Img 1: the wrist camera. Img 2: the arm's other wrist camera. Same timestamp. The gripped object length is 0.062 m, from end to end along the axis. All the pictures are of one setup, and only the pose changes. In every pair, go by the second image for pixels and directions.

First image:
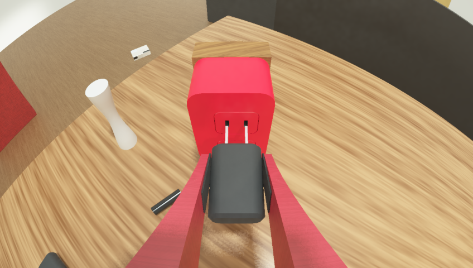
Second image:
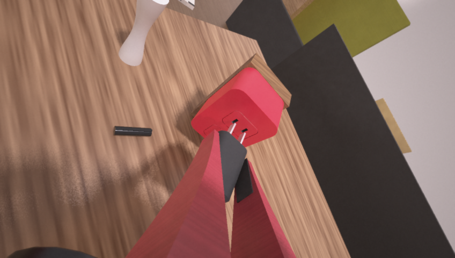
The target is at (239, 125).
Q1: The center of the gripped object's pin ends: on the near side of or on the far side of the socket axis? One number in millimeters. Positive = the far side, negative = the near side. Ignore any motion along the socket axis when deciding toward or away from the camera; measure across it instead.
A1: 0
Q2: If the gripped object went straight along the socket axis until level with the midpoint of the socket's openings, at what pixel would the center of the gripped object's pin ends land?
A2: (239, 125)

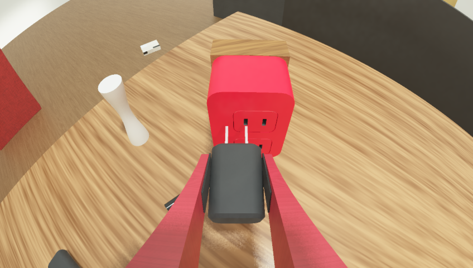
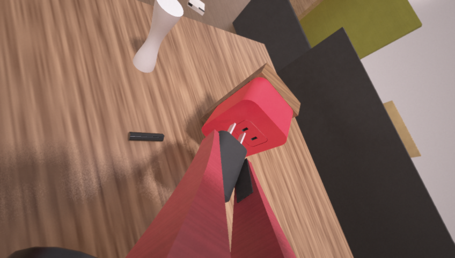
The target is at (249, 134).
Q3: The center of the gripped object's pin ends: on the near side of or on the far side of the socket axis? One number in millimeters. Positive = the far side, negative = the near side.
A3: -6
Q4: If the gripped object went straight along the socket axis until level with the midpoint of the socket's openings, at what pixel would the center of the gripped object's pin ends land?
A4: (240, 125)

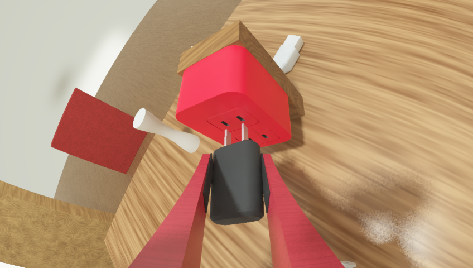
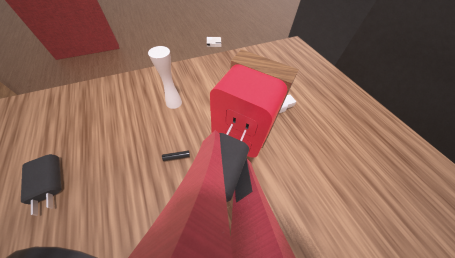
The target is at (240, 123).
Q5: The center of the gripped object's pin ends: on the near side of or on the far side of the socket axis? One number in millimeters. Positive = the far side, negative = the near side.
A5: +5
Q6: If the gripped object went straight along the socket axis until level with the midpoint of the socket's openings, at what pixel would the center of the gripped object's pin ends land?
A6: (239, 126)

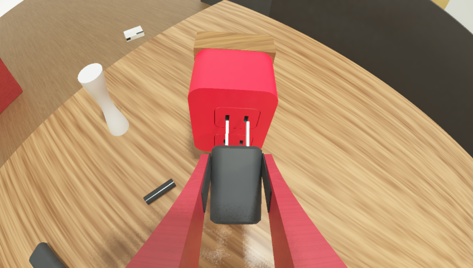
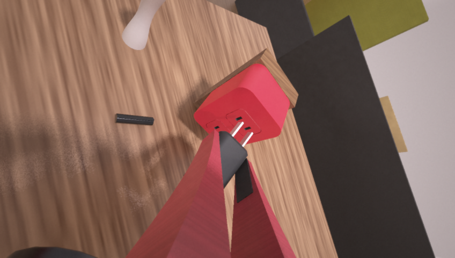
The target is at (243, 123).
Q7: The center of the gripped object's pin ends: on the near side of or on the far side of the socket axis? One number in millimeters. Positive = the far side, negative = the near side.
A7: -6
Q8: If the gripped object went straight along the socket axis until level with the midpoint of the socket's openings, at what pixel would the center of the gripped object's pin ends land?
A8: (249, 121)

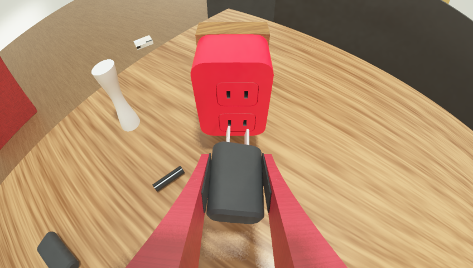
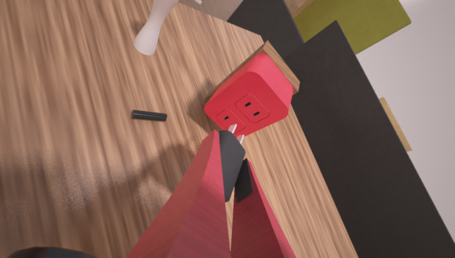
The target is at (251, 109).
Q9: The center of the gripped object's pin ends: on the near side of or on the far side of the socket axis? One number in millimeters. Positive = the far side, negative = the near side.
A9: +8
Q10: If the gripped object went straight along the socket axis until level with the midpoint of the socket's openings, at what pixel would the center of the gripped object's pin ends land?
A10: (245, 113)
